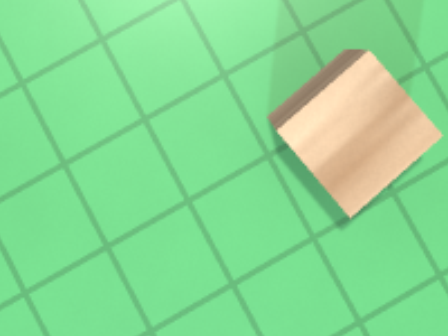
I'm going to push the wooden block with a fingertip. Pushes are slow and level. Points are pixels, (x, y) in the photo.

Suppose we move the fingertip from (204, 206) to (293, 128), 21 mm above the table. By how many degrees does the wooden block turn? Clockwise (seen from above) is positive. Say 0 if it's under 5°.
21
